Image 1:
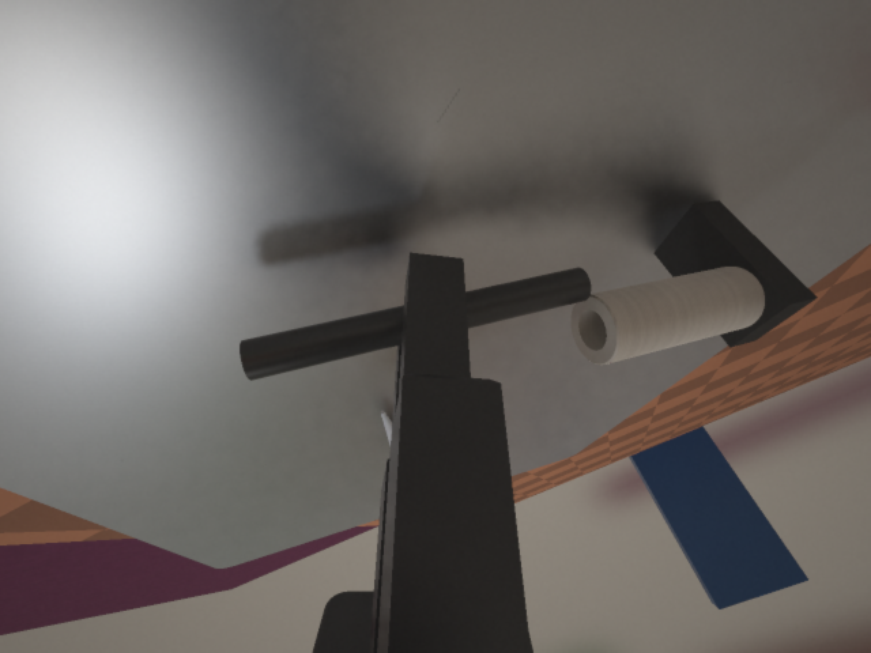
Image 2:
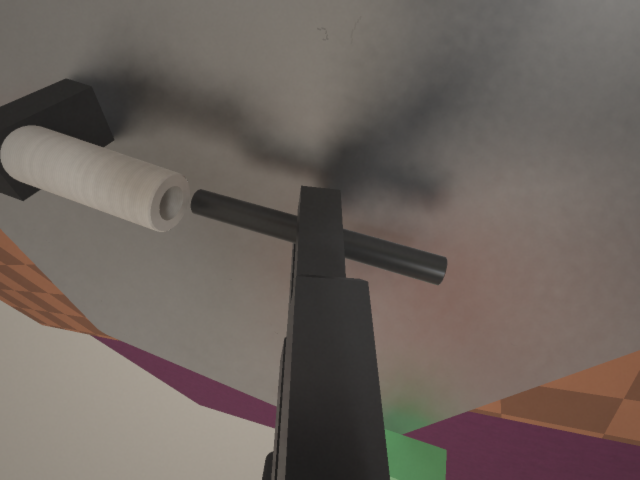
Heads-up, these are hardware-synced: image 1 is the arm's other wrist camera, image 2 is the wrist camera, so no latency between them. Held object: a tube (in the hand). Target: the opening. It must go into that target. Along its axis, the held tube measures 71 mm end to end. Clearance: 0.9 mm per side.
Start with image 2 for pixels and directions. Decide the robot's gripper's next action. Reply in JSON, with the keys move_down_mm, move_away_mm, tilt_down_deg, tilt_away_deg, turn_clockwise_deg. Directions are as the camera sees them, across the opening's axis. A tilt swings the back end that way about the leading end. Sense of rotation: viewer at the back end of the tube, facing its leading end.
{"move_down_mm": 2.8, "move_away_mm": -10.3, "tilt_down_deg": 3, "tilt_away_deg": 3, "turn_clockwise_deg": 0}
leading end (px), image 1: x=580, y=284
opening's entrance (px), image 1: x=591, y=330
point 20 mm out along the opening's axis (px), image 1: x=513, y=348
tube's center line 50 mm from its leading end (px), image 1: x=358, y=335
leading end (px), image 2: x=198, y=201
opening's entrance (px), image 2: x=171, y=203
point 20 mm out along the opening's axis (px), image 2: x=241, y=227
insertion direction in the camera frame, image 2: [-0.94, -0.32, 0.11]
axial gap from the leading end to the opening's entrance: 1 mm
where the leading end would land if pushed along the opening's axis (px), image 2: x=194, y=200
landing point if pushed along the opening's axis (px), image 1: x=585, y=283
